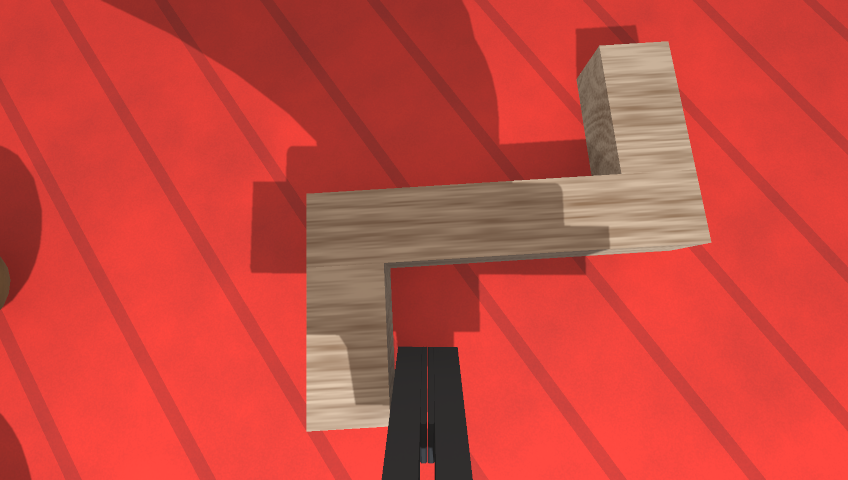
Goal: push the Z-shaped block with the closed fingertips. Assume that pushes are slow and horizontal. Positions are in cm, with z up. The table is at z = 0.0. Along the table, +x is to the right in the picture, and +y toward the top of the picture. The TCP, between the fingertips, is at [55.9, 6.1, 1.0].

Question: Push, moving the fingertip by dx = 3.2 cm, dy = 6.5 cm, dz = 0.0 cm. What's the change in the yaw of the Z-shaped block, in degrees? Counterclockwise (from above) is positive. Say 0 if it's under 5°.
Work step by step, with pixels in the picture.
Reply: The push goes from [427, 364] to [505, 199].
In the picture, it goes mostly up.
The center of mass is at [498, 223].
The push's line passes through the center of mass.
Pushing up, through the center of mass, slides it with almost no turn.
Answer: 0

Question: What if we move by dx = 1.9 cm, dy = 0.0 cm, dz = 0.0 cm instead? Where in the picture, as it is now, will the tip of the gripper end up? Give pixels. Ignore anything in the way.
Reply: [476, 365]

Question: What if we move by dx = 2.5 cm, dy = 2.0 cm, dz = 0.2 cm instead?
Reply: [492, 311]

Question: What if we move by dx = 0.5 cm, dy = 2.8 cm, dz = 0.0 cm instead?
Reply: [440, 291]
